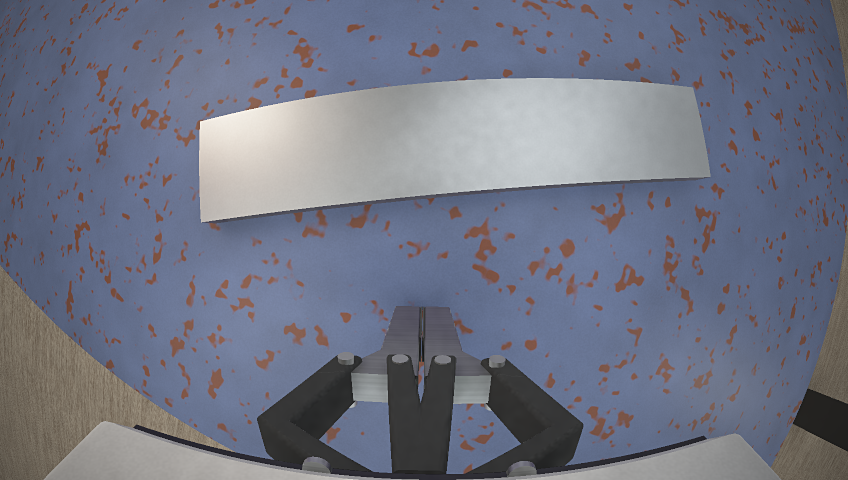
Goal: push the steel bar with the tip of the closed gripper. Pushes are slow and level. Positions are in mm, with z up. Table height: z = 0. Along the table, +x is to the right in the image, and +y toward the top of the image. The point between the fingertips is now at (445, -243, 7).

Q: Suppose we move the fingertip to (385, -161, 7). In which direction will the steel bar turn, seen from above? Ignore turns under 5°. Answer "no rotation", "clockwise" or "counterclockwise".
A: clockwise
